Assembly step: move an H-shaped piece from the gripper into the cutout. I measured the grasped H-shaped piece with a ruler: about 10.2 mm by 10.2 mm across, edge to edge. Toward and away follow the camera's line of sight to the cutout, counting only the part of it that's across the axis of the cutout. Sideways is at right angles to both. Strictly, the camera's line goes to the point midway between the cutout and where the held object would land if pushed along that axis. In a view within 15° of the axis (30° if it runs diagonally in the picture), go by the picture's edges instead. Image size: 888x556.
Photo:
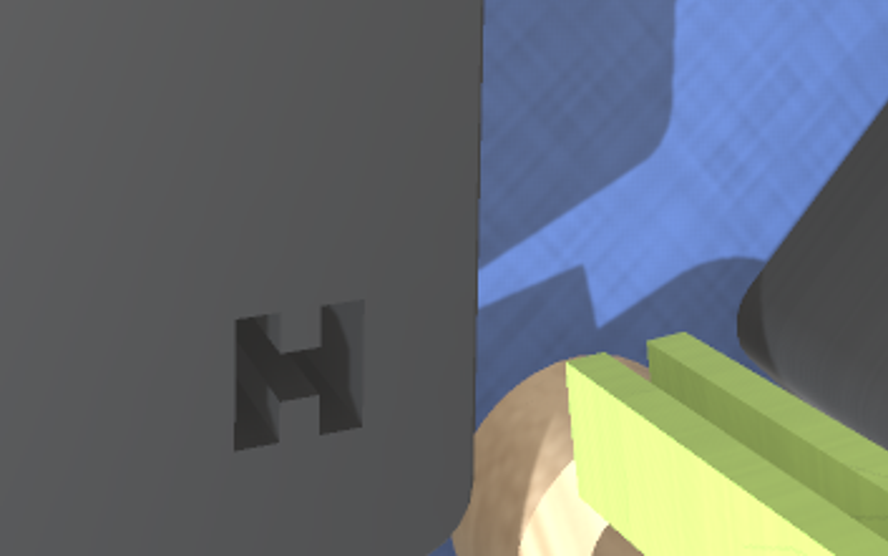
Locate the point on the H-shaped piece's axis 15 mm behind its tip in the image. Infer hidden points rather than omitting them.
x=742, y=492

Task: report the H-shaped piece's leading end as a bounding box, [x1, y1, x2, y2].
[566, 332, 695, 495]

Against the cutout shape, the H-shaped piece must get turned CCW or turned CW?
CW

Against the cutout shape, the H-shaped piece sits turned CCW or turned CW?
CCW

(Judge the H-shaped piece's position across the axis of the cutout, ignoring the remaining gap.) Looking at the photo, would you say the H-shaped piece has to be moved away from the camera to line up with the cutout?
No

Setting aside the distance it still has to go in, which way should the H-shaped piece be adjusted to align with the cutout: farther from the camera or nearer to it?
Nearer

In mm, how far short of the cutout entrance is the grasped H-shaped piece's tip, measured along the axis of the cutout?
12.5 mm

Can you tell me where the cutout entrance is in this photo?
x=300, y=374

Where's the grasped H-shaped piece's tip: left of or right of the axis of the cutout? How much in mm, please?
16.1 mm right

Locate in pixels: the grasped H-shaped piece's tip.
x=632, y=413

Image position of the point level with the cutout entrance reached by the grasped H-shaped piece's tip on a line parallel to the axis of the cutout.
x=553, y=343

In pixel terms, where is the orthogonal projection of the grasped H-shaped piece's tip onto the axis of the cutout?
x=358, y=451

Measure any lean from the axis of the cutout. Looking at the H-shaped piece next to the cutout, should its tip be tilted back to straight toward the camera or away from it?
Its tip should be tilted back toward the camera.

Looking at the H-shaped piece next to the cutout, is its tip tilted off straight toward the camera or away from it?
Its tip is tilted off away from the camera.
